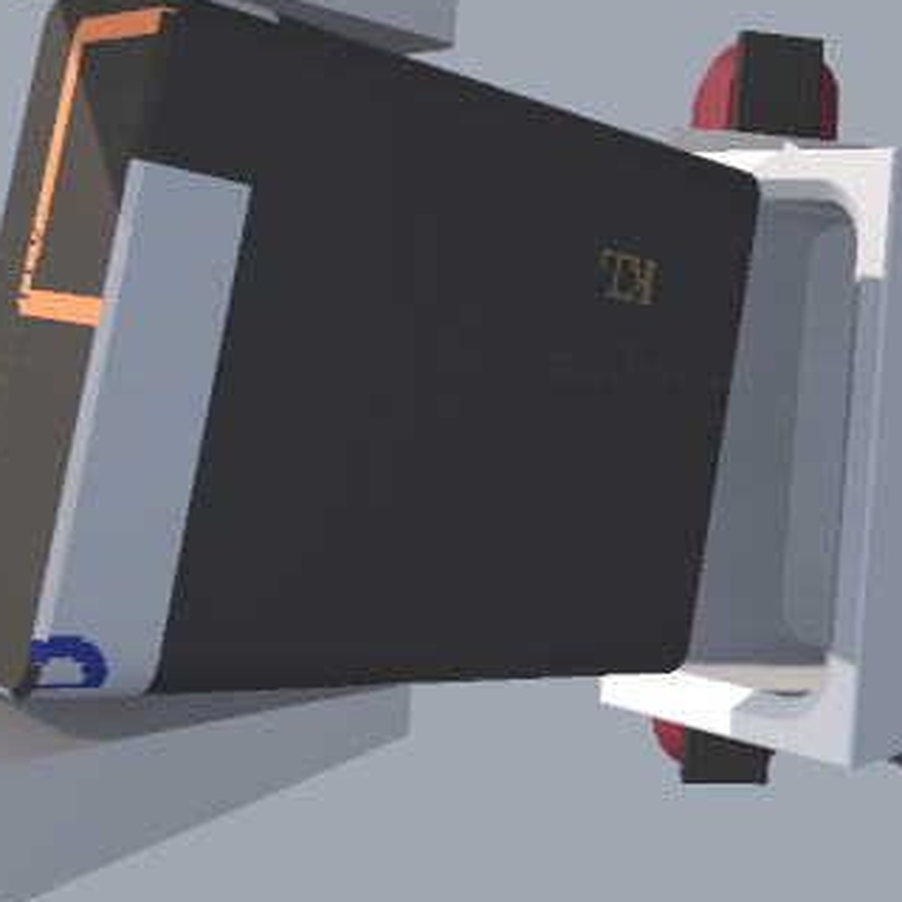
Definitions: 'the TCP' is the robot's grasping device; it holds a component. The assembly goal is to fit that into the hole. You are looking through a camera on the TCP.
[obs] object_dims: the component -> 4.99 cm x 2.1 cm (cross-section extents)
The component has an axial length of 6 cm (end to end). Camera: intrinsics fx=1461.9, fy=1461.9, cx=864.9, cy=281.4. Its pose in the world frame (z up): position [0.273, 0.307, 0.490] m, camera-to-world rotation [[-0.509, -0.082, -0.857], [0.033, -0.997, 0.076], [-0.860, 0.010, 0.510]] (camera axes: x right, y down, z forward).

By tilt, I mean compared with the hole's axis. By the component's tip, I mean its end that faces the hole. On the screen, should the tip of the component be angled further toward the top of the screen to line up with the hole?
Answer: Yes

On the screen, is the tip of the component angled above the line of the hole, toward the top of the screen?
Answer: No
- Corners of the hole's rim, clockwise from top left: (673, 196), (850, 197), (812, 709), (635, 666)

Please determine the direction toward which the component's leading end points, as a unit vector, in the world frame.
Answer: [-0.99, -0.09, -0.14]
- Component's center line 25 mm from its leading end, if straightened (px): (468, 407)

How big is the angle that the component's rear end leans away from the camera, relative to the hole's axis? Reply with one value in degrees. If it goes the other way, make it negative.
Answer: 5

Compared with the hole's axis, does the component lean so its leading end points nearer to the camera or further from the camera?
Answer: Nearer

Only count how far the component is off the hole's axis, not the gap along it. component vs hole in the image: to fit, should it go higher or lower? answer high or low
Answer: low

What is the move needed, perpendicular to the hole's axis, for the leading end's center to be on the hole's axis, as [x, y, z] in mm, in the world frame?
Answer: [0.0, -3.2, -0.2]
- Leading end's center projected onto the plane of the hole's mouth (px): (738, 411)
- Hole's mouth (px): (739, 440)

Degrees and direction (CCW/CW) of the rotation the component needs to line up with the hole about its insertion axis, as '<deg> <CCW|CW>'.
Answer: 2 CCW

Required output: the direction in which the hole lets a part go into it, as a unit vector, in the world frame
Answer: [-1.00, 0.00, -0.05]
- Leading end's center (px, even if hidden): (657, 410)

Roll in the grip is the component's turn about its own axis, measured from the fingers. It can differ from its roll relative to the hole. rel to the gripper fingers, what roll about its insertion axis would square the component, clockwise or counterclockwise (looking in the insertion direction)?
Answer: counterclockwise

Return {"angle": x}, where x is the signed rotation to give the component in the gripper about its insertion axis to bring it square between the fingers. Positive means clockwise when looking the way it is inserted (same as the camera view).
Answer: {"angle": -3}
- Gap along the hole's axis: 13.4 mm
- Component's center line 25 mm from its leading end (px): (453, 380)

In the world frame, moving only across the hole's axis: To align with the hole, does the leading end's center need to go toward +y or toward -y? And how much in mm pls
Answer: 3.2 mm -y
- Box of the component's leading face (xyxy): [556, 178, 763, 670]
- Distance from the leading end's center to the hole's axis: 3.2 mm
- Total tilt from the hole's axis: 8 deg
